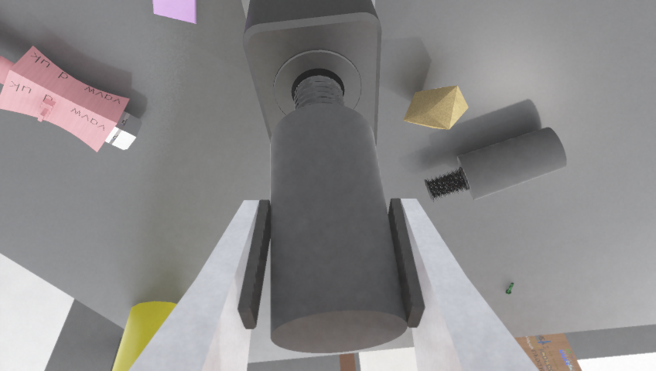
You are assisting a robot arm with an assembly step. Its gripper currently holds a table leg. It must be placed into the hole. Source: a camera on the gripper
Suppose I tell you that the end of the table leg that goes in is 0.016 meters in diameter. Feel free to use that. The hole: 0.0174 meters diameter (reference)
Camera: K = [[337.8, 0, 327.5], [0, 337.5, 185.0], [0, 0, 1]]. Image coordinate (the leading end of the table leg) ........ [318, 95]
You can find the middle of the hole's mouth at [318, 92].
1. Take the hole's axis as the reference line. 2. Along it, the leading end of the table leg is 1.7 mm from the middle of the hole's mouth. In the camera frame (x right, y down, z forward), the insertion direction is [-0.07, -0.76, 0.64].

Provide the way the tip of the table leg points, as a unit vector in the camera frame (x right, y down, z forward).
[-0.07, -0.77, 0.64]
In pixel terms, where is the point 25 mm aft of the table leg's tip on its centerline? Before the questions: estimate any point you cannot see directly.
[323, 149]
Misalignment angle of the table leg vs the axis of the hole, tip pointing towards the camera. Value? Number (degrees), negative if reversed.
0
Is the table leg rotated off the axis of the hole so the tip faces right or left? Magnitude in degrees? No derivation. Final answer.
0°
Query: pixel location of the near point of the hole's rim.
[315, 68]
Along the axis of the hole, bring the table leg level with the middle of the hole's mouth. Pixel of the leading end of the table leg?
[318, 92]
